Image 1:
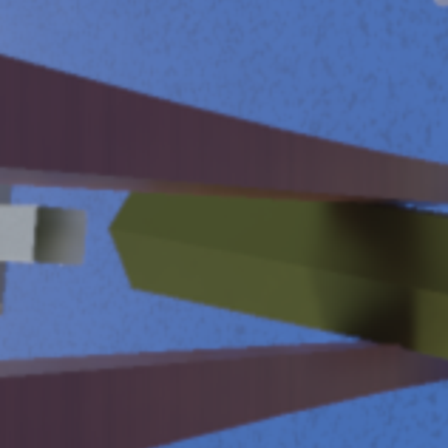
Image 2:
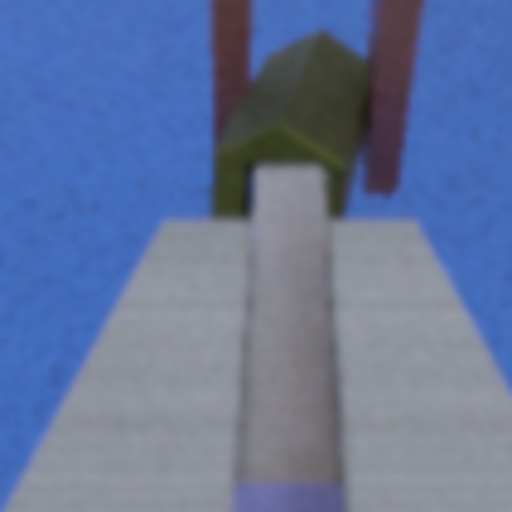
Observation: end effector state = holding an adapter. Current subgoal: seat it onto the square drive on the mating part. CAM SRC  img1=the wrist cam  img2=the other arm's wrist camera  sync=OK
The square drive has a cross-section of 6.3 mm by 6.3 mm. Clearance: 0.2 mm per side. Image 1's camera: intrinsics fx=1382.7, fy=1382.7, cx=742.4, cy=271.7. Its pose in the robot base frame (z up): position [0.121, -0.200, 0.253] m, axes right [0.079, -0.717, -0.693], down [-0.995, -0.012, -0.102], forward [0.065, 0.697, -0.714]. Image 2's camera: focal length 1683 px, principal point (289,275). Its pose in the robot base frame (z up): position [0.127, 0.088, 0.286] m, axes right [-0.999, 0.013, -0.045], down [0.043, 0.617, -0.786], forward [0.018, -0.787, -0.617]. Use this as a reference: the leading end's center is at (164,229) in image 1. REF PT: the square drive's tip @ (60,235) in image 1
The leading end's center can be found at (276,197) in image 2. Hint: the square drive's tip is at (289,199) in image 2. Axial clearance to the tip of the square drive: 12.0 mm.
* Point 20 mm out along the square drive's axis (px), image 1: (182,240)
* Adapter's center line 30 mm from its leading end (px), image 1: (372,269)
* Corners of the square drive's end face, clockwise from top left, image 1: (36,205), (87,210), (83,265), (32,262)
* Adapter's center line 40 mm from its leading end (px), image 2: (314,99)
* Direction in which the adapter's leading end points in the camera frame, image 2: [-0.11, 0.34, -0.93]
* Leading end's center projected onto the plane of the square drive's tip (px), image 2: (275,241)
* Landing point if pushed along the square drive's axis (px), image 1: (93,226)
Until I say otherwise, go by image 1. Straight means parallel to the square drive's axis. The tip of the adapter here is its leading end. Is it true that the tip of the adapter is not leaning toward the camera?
No
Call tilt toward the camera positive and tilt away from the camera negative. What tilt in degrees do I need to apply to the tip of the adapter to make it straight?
-2.1°
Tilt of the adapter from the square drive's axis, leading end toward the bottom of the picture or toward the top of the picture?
Up
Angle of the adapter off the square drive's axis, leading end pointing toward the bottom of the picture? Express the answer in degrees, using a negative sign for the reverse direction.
-6.2
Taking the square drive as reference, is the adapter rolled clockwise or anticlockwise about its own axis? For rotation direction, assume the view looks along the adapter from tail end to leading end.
Anticlockwise
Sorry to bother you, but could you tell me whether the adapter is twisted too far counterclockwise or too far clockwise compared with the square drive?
Counterclockwise
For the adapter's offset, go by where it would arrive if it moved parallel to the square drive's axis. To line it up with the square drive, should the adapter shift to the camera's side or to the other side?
the camera's side
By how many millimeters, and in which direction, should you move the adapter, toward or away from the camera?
4.1 mm toward the camera
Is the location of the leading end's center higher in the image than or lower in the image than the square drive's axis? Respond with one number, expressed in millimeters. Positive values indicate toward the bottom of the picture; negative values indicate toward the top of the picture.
-1.2
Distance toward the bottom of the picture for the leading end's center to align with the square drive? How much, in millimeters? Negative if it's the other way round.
1.2
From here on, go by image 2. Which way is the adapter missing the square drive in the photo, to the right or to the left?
It's missing it to the left.
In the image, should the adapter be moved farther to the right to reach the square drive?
Yes
